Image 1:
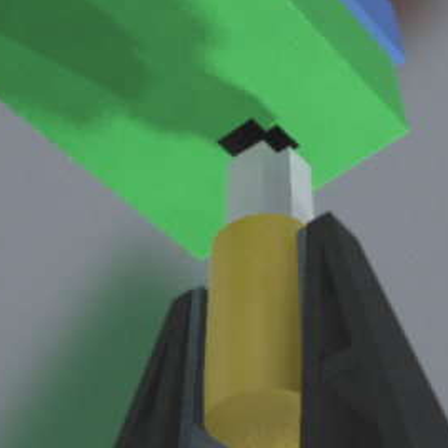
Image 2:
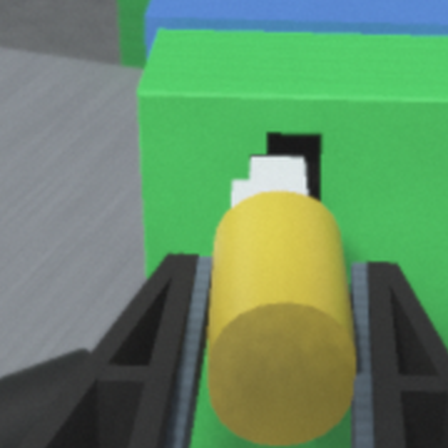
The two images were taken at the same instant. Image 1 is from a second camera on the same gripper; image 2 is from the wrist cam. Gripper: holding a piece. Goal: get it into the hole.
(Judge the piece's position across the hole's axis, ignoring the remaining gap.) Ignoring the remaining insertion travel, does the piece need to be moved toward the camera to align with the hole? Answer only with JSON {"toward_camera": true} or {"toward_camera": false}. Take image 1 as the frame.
{"toward_camera": false}

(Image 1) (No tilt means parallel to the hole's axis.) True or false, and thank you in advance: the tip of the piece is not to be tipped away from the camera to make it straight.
False

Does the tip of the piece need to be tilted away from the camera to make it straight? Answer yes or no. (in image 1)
yes

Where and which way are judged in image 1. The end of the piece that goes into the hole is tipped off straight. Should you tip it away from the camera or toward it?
away

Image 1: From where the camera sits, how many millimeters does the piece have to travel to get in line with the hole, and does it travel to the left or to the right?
2 mm, to the left

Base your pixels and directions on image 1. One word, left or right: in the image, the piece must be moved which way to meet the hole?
left
